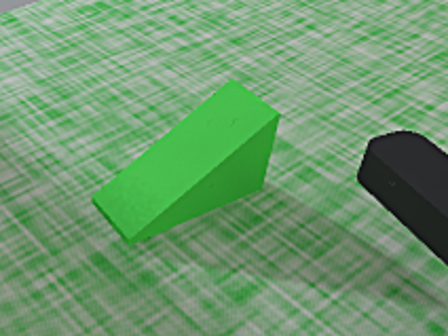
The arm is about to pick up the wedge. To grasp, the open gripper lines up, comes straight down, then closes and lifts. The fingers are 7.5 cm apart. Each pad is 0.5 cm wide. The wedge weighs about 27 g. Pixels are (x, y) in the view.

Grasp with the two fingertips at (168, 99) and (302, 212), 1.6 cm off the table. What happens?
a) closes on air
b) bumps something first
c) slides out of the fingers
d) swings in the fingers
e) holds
e
